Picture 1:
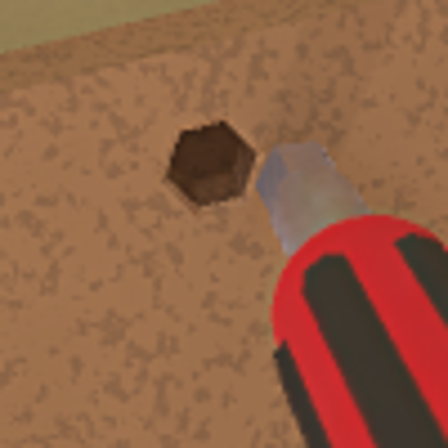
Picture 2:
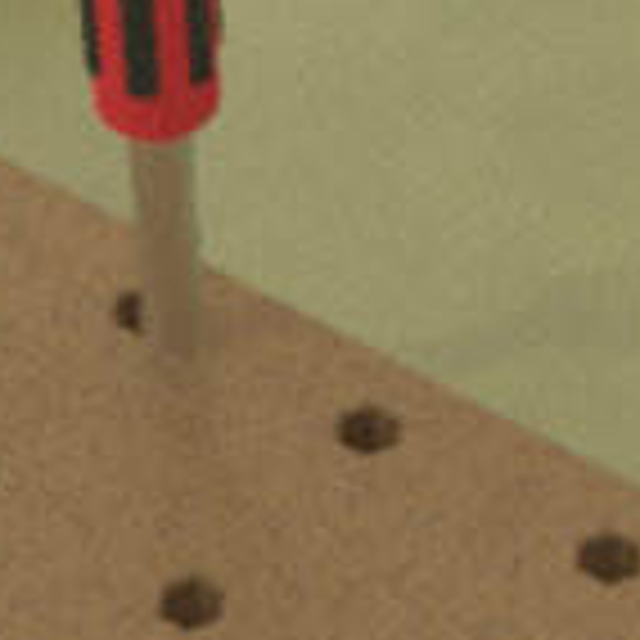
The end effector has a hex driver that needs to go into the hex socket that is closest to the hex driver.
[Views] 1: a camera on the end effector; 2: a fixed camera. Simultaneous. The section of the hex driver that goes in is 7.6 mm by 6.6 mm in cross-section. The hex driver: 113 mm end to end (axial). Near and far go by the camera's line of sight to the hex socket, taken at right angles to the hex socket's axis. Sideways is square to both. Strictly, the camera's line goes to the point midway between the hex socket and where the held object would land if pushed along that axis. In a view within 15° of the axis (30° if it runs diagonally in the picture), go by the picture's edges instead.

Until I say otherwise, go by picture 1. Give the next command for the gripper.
Roll the hex driver 8.9° counterclockwise, as seen from its tail end. Move the hex driver 6.2 mm left and 3.7 mm toward the camera. Then slide it straight in.
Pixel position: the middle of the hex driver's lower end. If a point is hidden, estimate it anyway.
(298,178)
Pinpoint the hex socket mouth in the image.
(212,166)
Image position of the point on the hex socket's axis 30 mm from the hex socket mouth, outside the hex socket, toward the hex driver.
(256,267)
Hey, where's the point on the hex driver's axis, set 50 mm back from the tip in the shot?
(402,368)
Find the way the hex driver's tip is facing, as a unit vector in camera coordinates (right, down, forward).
[-0.24, -0.26, 0.94]
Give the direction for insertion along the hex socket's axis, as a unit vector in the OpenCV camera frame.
[-0.24, -0.26, 0.94]
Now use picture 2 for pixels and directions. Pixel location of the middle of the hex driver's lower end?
(174,329)
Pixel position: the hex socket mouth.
(143,308)
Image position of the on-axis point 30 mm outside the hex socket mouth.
(128,125)
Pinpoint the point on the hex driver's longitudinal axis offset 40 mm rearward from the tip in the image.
(156,80)
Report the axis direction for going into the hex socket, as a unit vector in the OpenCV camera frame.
[0.08, 0.76, 0.65]
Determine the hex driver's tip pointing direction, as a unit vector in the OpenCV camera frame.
[0.08, 0.76, 0.65]
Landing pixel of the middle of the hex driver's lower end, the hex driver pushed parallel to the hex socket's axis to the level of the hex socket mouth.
(175,342)
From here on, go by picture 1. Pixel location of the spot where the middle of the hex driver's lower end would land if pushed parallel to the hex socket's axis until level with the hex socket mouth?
(294,171)
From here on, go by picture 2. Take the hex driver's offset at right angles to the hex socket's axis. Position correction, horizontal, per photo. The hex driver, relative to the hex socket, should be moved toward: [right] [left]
Left
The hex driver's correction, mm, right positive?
-3.6 mm
